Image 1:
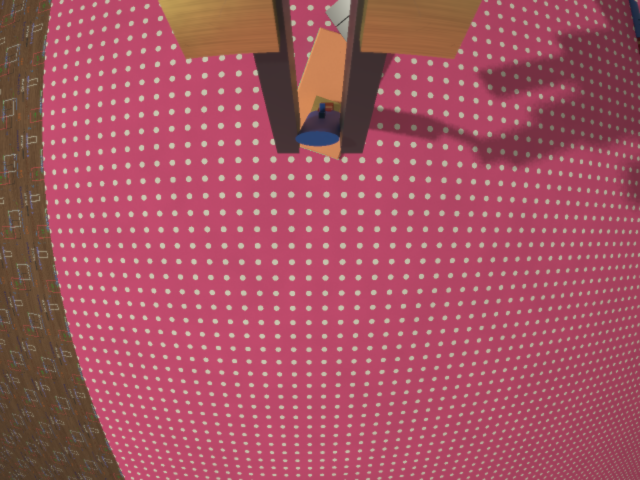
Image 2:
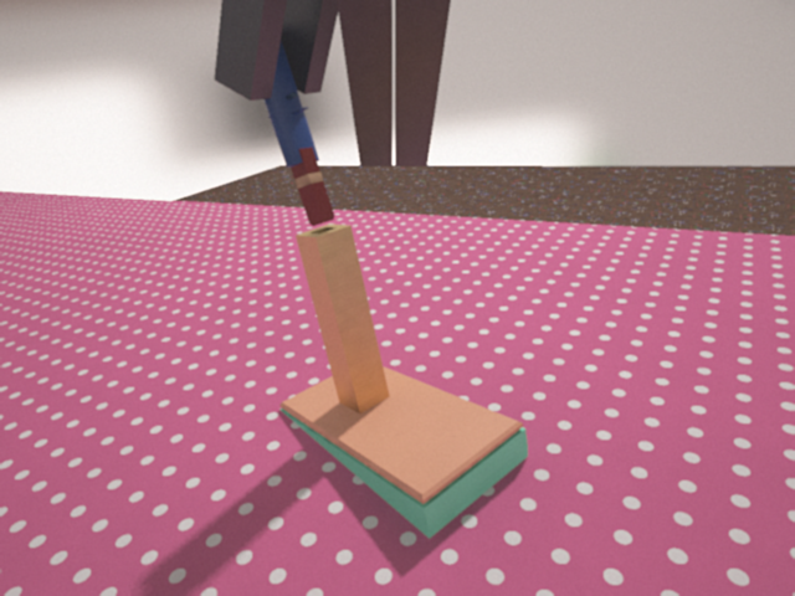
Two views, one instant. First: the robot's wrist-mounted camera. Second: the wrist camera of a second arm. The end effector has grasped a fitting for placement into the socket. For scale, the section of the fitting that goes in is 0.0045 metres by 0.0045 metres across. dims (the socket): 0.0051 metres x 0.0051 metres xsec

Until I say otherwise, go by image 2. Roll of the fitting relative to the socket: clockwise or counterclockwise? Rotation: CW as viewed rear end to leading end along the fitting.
Counterclockwise

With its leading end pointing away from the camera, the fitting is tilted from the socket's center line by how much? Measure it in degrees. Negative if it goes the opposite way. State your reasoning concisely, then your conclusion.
If it were straight, the fitting would be seen about 81° from end-on
It's seen about 90° from end-on
Its rear end leans 90 - 81 = 9° farther from the camera, so its leading end points closer to the camera
Answer: -9

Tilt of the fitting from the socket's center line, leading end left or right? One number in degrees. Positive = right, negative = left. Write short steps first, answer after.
Leading end at (323, 223)
30 mm back along its center line: (281, 96)
If it were straight, that would be at (290, 90)
The difference has a component of 10.7 px left
At about 4.5 px/mm, that's 10.7 / 4.5 = 2.4 mm
Its rear end leans asin(2.4 / 30) = 5° that way, so its leading end points right
Answer: 5

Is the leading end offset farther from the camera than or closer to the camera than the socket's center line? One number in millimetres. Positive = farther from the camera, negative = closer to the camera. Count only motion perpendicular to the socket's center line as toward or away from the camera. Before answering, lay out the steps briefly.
Leading end at (323, 223), socket at (322, 230)
Gap along the axis ≈ 2.0 mm
Pushed straight in, it lands at (325, 231)
Its miss has a component of 1.3 px closer to the camera
Scale that way ≈ 0.75 px/mm
Offset = 1.3 / 0.75 = 1.7 mm
Answer: -1.7

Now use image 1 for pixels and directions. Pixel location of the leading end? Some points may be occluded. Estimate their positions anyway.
(327, 108)

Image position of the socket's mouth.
(324, 112)

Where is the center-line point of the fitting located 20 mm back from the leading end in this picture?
(323, 118)

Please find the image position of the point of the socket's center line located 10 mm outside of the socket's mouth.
(324, 112)

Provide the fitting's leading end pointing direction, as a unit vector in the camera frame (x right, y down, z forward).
[0.07, -0.51, 0.86]

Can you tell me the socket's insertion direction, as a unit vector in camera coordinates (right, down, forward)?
[0.00, -0.36, 0.93]

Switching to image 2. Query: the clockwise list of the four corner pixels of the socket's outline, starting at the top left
(308, 232), (326, 227), (337, 227), (319, 233)

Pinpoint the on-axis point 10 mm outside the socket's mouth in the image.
(312, 189)

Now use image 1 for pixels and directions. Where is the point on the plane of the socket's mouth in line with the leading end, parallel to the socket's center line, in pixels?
(327, 108)

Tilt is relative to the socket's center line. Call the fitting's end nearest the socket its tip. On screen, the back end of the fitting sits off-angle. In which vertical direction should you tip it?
Up
